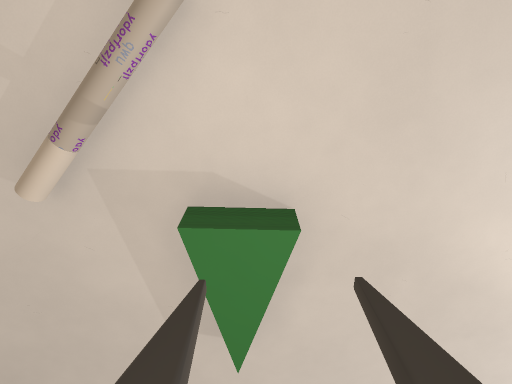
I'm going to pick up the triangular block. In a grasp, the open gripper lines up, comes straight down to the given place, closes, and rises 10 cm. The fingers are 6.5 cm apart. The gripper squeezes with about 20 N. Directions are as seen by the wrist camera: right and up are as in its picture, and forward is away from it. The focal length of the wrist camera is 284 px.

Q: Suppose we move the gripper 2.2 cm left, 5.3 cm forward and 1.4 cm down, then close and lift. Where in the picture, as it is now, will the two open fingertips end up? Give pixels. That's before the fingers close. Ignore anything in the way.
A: (185, 279) and (289, 277)

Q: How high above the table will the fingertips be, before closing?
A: 2.0 cm

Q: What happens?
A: It's held firmly, and lifts cleanly.
